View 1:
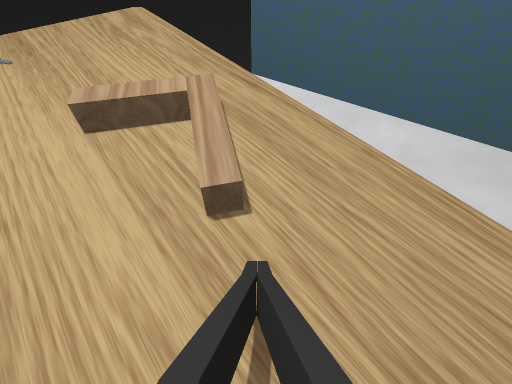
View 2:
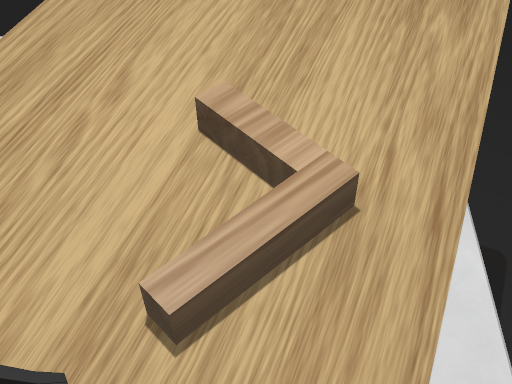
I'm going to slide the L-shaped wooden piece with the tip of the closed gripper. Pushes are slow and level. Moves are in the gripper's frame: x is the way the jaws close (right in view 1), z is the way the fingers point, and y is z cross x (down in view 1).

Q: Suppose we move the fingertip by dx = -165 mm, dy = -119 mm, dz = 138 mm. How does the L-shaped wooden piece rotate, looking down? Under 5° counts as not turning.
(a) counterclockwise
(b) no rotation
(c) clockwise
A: c
